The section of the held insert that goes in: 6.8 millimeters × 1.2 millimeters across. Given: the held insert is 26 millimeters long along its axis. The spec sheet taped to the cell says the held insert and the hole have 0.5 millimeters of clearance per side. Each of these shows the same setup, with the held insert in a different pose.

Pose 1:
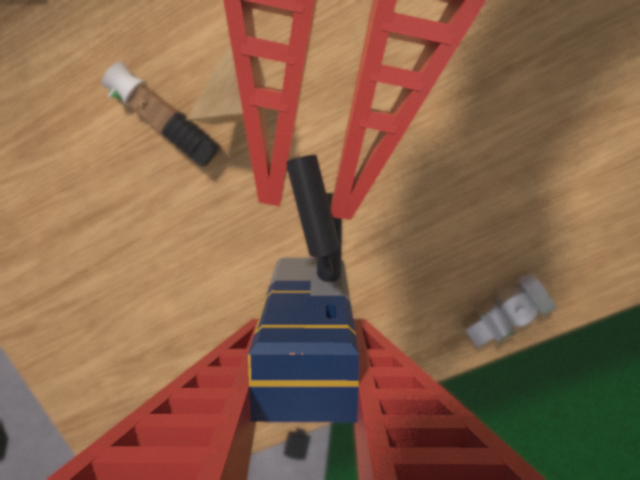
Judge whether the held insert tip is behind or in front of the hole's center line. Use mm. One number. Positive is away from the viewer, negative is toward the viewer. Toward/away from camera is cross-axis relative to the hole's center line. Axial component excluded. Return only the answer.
+4
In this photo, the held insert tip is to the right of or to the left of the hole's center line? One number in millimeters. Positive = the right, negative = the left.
0
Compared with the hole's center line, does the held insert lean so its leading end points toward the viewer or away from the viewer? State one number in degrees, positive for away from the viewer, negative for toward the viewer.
-8
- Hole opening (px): [330, 311]

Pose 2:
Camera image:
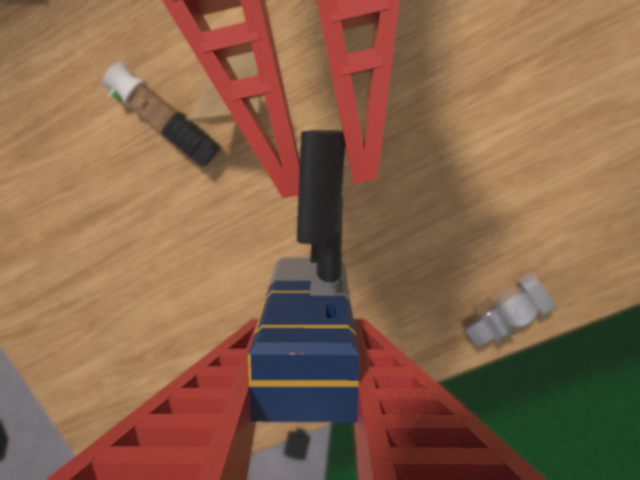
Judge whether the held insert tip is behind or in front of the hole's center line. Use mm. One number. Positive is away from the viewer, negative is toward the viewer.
-1
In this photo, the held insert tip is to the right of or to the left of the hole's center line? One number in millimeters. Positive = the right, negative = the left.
-3
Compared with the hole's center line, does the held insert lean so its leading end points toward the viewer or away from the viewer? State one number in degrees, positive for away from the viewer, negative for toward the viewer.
+1
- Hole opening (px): [330, 311]

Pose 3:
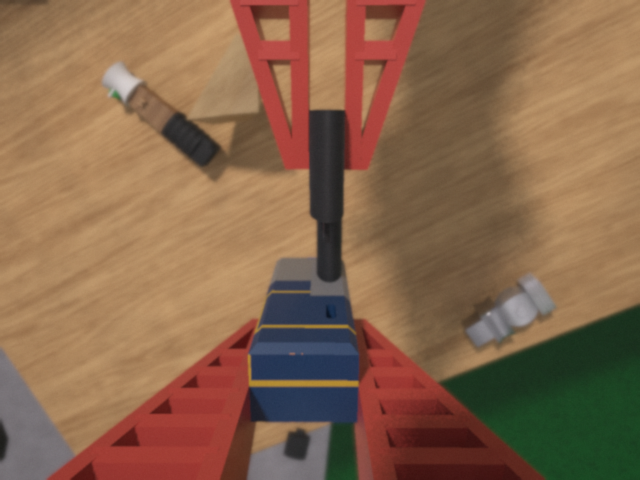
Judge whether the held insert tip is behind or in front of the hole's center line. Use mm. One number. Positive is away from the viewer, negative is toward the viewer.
-1
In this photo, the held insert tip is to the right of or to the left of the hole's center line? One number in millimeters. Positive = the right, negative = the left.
-1
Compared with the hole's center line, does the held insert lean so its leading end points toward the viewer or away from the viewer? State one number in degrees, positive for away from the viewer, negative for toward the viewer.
0
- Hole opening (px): [330, 311]

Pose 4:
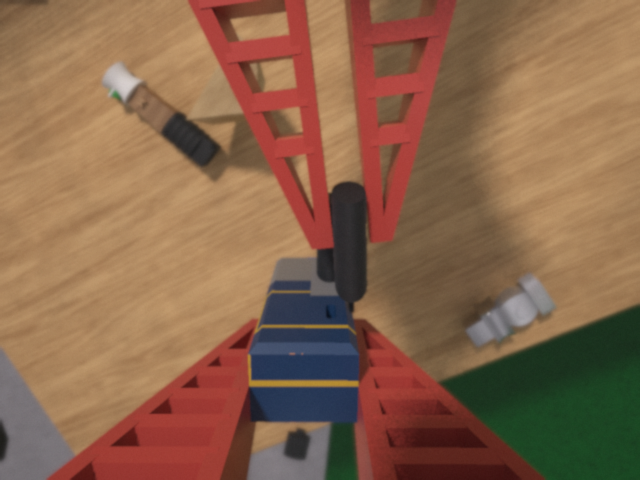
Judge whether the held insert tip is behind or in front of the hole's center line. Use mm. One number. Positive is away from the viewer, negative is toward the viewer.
+1
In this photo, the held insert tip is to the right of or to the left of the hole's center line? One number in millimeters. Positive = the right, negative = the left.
+4
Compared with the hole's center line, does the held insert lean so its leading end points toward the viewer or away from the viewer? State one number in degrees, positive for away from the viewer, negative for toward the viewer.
+5
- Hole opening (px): [330, 311]

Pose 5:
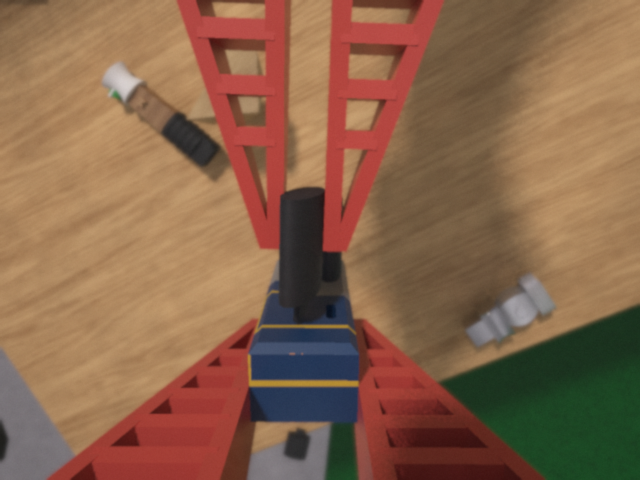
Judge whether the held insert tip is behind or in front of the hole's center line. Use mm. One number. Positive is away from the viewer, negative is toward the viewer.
-5
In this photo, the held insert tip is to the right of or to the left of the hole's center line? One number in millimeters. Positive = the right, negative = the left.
-6
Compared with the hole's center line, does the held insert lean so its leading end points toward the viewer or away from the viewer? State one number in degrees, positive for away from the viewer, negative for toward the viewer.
0
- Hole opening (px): [330, 311]

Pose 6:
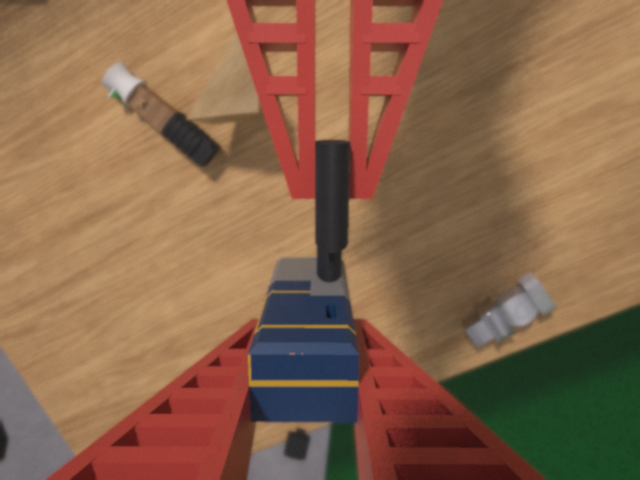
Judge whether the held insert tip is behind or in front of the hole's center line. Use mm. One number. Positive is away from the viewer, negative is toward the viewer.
0
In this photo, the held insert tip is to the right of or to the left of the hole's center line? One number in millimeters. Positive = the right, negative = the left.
0
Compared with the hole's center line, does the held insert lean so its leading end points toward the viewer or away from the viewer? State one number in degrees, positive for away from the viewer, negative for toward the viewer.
0
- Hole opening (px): [330, 311]
